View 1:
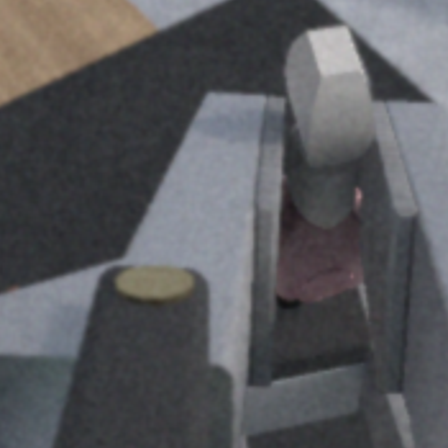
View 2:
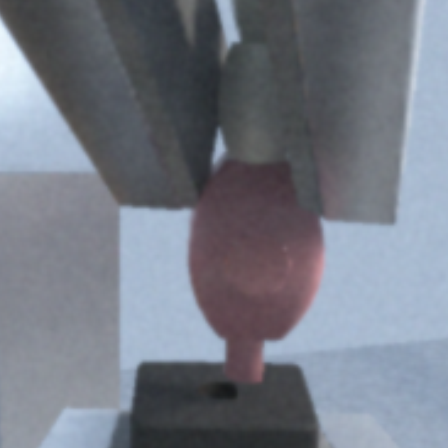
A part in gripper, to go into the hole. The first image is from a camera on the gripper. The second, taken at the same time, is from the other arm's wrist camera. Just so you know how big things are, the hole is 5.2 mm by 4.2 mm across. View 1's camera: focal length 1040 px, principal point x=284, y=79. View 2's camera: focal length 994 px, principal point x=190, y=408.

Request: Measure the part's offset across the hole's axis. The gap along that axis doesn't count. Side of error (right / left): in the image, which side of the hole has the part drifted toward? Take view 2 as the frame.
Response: Right
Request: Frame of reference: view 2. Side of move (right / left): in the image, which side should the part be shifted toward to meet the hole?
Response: Left
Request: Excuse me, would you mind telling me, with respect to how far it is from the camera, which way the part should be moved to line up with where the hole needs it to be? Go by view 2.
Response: Farther from the camera
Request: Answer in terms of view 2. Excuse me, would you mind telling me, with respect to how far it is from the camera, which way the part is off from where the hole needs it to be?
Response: Too near the camera
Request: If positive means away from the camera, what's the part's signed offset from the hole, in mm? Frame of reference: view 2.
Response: -0.8 mm
